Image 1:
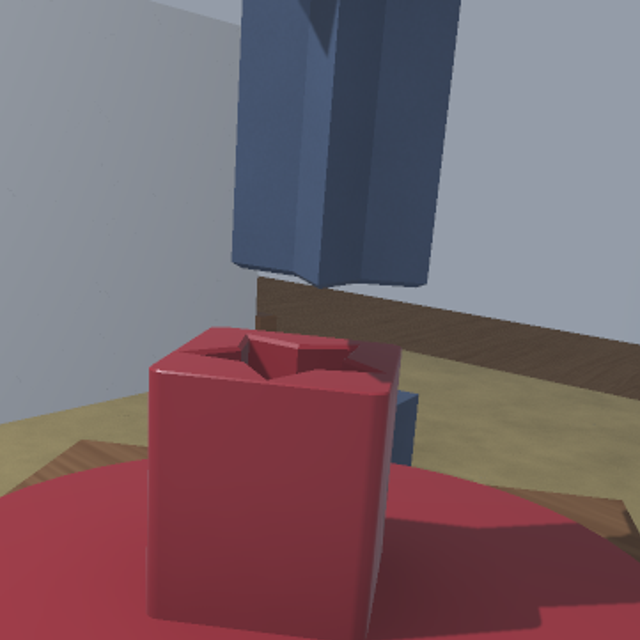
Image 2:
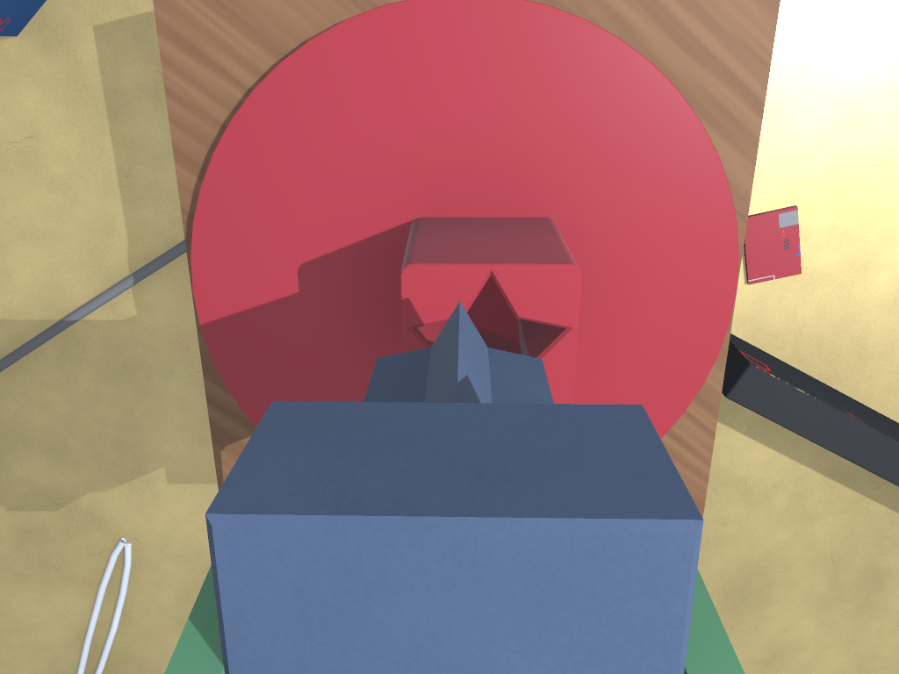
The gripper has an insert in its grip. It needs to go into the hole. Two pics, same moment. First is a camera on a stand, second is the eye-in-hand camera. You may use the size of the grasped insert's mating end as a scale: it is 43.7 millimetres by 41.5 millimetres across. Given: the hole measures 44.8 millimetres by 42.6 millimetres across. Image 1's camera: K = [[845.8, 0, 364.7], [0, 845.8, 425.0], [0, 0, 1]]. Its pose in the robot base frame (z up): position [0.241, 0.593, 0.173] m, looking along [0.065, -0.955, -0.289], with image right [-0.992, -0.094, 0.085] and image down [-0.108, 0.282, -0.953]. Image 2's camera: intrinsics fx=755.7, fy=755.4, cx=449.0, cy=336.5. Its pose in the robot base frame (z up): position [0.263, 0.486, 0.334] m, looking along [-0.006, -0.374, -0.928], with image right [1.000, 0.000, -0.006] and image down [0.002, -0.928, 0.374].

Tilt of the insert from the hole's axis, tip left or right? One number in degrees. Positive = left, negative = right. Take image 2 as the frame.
-1
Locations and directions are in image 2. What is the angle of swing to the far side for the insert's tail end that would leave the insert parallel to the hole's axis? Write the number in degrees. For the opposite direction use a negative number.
+3
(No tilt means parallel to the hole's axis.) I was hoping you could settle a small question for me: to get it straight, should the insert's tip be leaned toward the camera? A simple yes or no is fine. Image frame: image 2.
Yes
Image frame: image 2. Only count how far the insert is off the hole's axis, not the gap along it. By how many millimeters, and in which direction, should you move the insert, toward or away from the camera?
0.8 mm away from the camera
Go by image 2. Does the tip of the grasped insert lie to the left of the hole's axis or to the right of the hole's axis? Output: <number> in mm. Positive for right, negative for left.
-8.9
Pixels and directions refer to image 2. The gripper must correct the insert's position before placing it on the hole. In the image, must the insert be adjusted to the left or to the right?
To the right
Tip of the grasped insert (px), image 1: (332, 273)
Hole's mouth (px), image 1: (288, 355)
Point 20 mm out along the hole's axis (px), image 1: (294, 270)
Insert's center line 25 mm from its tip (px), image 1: (341, 159)
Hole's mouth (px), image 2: (489, 352)
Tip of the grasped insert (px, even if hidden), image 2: (459, 381)
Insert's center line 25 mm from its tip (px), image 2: (458, 421)
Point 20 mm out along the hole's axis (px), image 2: (492, 381)
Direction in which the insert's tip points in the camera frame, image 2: [0.02, -0.33, 0.94]
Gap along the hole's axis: 20.2 mm
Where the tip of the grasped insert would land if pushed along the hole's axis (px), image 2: (459, 351)
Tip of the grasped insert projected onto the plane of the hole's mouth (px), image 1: (326, 359)
